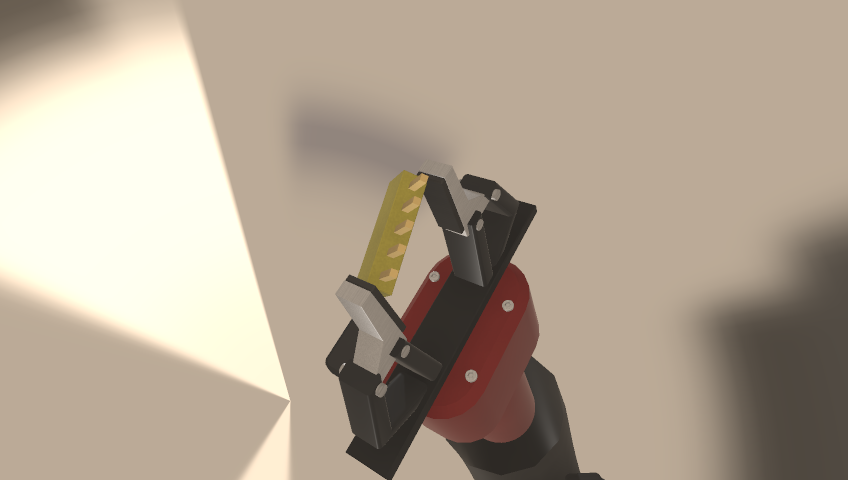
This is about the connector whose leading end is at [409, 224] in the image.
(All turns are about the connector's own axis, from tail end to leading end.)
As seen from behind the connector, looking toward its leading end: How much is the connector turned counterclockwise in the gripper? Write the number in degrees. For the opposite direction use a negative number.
-15.0

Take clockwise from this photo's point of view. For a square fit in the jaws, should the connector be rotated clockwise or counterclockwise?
clockwise

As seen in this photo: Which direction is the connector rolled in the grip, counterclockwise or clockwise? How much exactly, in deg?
15.0 degrees counterclockwise

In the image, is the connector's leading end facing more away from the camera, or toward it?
toward

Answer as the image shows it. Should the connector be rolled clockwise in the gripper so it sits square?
yes
